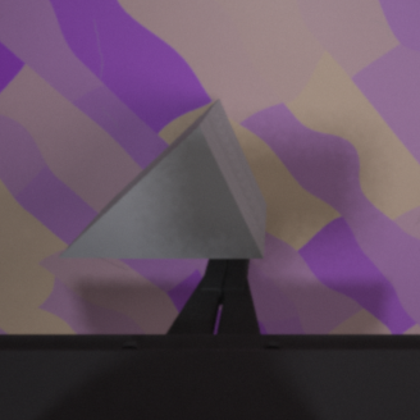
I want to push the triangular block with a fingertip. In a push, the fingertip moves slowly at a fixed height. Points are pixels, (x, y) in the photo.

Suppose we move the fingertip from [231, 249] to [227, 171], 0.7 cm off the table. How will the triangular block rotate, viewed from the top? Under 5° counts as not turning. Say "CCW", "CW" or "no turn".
CCW
